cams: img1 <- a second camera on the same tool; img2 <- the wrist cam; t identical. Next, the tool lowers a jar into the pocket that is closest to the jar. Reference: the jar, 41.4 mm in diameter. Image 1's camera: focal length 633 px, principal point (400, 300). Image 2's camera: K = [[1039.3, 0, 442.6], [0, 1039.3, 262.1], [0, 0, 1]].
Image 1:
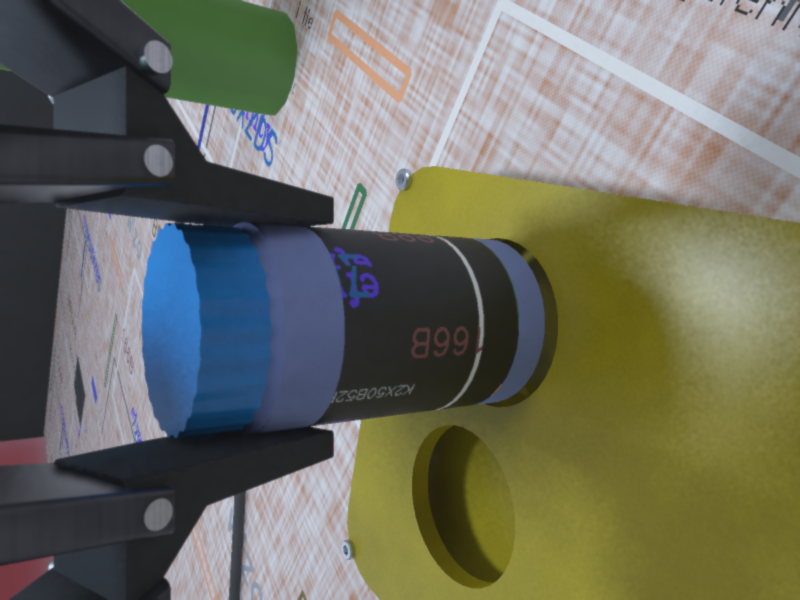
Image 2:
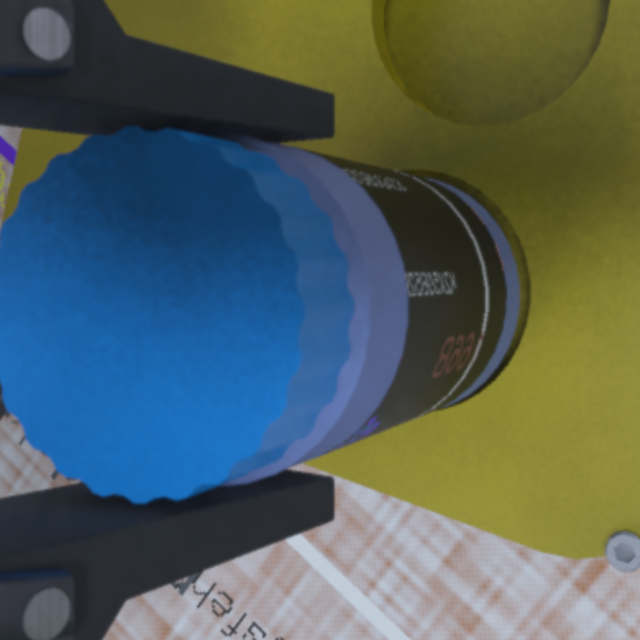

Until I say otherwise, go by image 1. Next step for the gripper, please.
It's lined up and straight, so slide it straight in.
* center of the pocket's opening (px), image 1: (492, 322)
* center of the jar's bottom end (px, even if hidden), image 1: (488, 320)
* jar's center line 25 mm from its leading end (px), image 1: (410, 322)
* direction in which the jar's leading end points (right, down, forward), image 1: [0.82, 0.00, 0.58]
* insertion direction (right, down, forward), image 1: [0.82, 0.00, 0.58]
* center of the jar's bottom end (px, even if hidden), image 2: (409, 294)
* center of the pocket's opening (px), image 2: (412, 291)
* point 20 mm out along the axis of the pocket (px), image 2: (368, 294)
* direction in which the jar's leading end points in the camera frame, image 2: [0.33, 0.00, 0.95]
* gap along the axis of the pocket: 0.14 cm
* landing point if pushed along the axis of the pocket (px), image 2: (412, 294)
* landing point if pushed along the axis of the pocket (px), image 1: (492, 320)
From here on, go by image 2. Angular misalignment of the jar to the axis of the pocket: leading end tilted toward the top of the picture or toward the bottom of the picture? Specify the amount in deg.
0 deg
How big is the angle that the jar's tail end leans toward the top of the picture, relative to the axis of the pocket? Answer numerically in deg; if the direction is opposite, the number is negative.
0
